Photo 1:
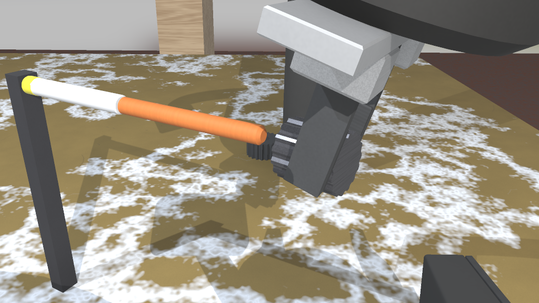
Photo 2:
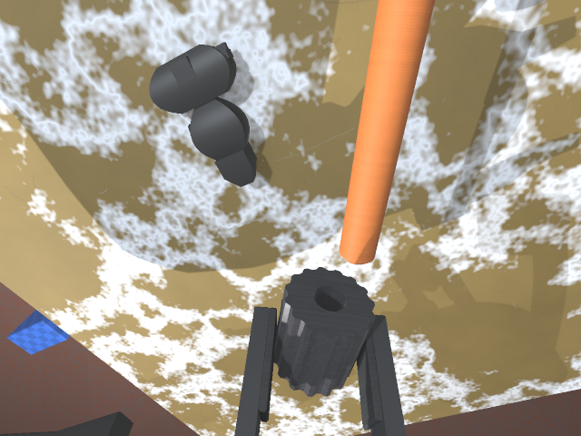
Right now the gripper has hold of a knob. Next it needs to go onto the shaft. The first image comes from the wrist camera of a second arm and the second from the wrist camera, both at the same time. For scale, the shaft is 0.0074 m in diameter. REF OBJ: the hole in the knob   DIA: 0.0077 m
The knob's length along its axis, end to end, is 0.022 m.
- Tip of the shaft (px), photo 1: [263, 135]
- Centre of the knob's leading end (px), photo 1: [288, 146]
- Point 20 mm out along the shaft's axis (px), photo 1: [314, 147]
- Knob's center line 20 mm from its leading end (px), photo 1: [341, 162]
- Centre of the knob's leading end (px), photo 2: [329, 298]
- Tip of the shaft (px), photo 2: [355, 257]
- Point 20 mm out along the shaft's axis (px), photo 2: [343, 322]
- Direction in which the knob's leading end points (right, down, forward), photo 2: [0.16, -0.84, -0.51]
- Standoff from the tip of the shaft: 12.2 mm
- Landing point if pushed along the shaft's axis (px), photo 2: [336, 256]
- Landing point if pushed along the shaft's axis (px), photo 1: [257, 139]

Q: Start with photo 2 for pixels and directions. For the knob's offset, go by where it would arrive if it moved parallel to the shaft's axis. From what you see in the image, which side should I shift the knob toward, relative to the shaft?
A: The right

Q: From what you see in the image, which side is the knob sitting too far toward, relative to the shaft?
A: The left

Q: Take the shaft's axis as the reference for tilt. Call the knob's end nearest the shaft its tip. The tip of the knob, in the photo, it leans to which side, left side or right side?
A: right

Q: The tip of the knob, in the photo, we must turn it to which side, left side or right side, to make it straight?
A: left

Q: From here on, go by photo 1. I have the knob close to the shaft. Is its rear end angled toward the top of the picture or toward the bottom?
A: Bottom

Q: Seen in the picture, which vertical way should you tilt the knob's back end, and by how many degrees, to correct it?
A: Up, 4°
